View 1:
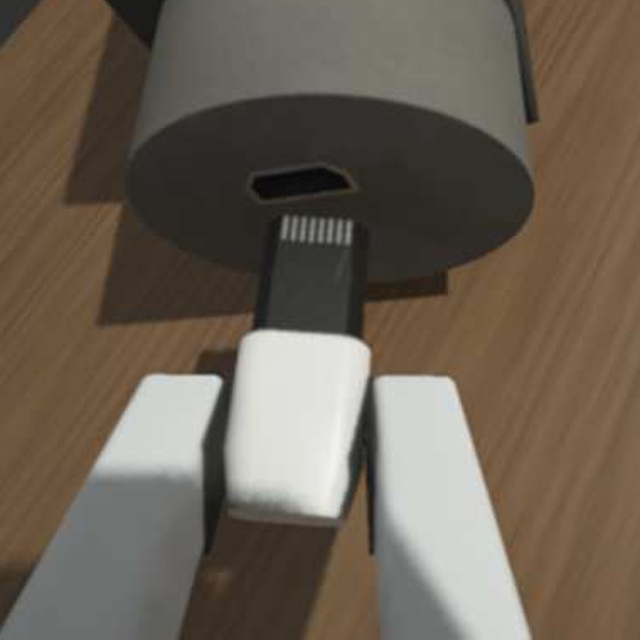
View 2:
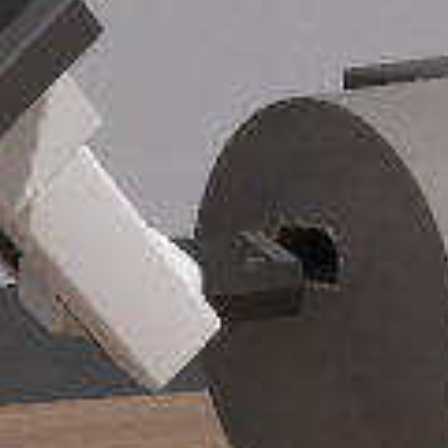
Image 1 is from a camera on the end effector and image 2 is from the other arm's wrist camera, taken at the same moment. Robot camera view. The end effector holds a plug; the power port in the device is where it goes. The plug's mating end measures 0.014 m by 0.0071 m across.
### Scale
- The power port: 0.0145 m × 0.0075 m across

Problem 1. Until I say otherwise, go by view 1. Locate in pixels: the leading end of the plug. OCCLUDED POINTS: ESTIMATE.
(319, 227)

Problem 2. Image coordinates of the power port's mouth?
(297, 183)

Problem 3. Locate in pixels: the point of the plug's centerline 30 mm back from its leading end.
(293, 459)

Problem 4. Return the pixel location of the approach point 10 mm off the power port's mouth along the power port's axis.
(292, 247)

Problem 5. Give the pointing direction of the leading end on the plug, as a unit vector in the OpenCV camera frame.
[0.07, -0.81, 0.58]

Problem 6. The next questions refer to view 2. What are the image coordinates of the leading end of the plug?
(277, 269)

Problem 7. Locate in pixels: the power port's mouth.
(305, 254)

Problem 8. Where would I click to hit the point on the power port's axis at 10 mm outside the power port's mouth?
(245, 264)

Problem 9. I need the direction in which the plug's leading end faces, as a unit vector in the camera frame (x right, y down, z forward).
[0.90, -0.13, 0.43]

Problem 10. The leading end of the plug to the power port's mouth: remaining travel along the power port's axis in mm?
7.1 mm

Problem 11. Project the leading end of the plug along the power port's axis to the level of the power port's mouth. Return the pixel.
(320, 262)

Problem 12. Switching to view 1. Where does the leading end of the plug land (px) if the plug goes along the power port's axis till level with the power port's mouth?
(321, 183)

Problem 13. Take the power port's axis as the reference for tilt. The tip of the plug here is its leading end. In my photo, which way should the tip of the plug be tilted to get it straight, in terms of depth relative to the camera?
Toward the camera

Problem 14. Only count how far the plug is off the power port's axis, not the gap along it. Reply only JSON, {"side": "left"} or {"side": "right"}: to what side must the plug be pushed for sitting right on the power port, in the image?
{"side": "left"}

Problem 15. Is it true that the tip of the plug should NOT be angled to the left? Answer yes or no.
no

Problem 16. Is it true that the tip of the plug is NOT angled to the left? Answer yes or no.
yes

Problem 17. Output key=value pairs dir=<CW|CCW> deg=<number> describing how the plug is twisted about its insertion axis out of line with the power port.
dir=CW deg=20

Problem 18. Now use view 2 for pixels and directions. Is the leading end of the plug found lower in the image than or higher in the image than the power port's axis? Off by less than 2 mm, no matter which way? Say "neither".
neither

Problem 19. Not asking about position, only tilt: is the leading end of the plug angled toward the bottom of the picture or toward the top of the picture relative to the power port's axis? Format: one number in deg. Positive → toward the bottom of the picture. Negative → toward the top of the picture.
4

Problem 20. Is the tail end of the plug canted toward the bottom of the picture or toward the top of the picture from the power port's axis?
Up
